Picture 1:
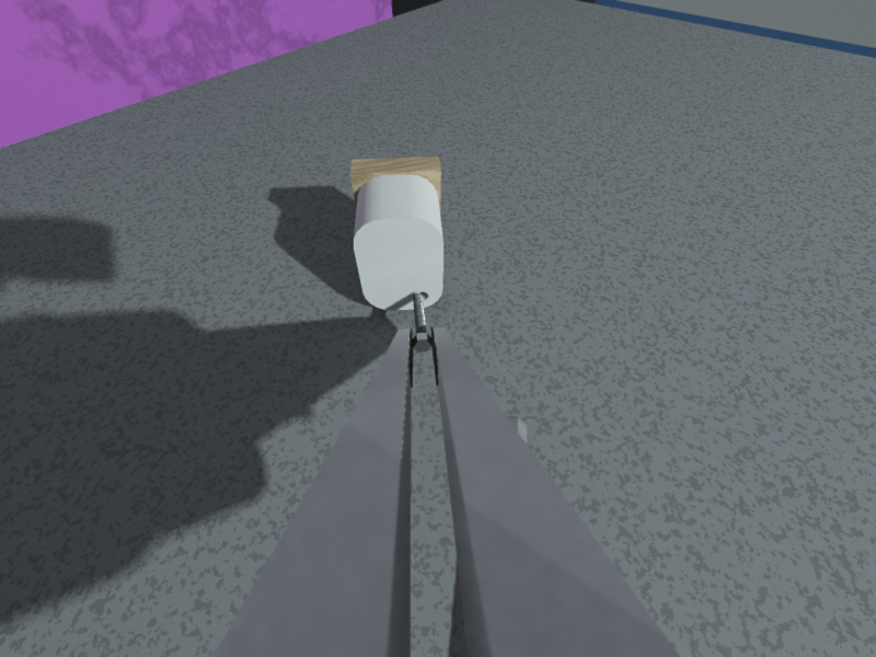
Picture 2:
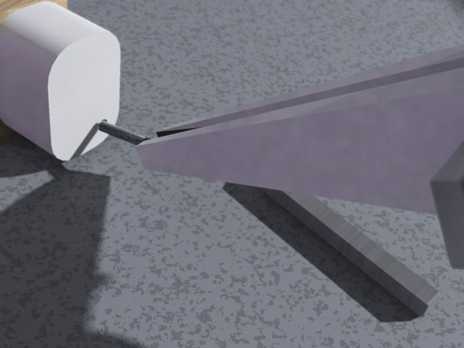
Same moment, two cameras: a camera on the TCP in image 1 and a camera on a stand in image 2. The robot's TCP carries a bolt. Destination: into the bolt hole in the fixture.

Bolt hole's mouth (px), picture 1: (422, 296)
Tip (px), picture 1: (417, 296)
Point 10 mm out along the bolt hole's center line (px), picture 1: (423, 314)
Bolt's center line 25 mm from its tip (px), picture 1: (421, 338)
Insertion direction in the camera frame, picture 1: [-0.07, -0.78, 0.62]
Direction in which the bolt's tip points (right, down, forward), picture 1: [-0.10, -0.67, 0.73]
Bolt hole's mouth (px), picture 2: (102, 125)
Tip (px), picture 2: (101, 125)
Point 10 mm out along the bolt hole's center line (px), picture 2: (122, 137)
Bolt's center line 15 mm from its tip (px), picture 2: (133, 138)
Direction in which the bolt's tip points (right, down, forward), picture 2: [-0.83, -0.32, 0.46]
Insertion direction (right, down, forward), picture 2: [-0.80, -0.46, 0.39]
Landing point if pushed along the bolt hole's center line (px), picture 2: (98, 123)
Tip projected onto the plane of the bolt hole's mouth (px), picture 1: (417, 293)

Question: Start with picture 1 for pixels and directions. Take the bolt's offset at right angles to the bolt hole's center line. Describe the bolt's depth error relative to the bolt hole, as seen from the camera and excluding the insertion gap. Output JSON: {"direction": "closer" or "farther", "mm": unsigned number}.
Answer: {"direction": "closer", "mm": 2}

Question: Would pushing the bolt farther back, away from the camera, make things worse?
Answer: No

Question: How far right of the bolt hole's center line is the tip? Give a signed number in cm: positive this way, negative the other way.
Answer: -0.2

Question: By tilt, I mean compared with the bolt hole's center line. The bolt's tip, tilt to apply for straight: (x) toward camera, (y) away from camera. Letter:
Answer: x

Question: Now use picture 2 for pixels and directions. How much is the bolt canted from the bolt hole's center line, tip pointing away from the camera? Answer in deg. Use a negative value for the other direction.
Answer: 5

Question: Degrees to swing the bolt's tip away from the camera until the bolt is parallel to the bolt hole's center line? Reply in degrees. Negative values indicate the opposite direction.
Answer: -5
